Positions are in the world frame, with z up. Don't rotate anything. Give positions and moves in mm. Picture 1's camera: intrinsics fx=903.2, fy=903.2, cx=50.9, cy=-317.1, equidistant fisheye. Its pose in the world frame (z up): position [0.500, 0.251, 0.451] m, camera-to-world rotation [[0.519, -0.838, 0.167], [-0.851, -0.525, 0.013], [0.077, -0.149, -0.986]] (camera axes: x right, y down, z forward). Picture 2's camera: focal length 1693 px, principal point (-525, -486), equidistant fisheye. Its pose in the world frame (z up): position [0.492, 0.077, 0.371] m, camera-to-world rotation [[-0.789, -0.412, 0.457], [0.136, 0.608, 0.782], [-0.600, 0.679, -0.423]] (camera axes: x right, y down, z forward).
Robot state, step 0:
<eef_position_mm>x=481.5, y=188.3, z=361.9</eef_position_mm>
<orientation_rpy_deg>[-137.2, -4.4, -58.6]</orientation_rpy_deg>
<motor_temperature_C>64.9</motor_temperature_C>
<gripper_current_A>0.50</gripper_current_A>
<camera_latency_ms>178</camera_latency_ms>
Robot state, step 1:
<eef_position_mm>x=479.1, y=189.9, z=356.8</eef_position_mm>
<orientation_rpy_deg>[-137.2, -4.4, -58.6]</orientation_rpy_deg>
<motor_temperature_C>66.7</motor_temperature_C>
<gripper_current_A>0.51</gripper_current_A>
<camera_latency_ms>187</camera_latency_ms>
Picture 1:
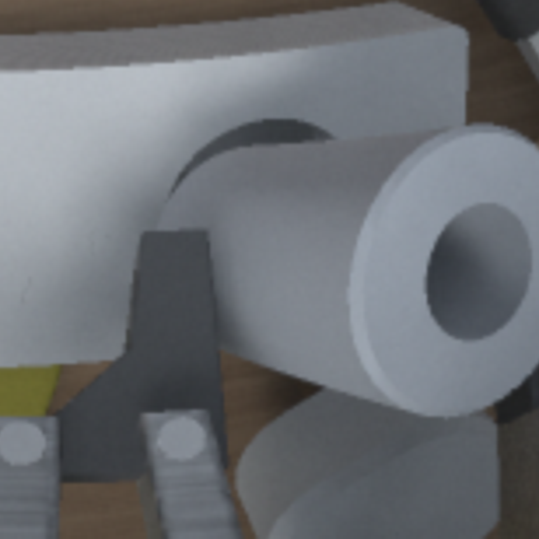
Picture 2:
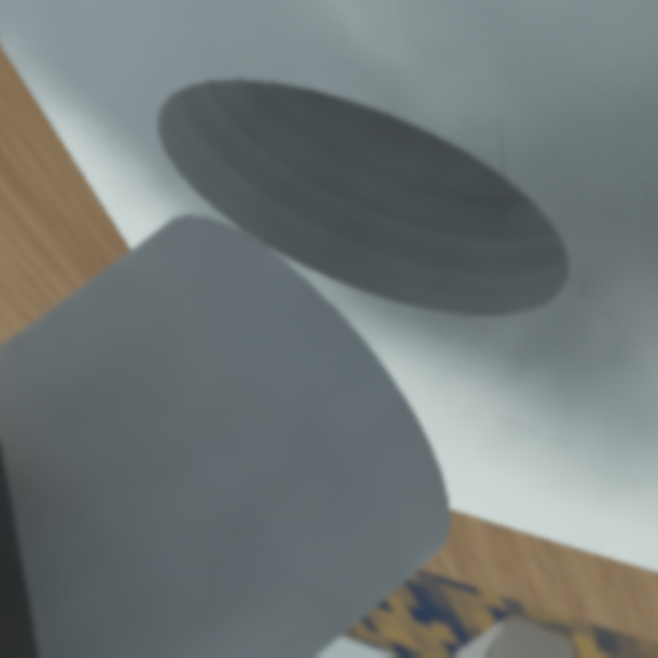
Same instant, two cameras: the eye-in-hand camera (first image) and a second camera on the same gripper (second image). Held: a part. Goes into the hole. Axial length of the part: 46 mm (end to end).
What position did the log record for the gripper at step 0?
x=481.5, y=188.3, z=361.9
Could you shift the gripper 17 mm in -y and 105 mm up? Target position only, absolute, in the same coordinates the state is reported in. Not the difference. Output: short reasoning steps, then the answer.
Now at x=479.1, y=189.9, z=356.8
Move by x=0.0, y=-17.0, z=105.0
x: 479.1 + 0.0 = 479.1
y: 189.9 - 17.0 = 172.9
z: 356.8 + 105.0 = 461.8
Answer: x=479.1, y=172.9, z=461.8
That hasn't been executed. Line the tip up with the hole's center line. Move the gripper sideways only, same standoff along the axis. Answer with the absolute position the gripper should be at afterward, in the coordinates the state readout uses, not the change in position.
x=481.9, y=185.7, z=356.8
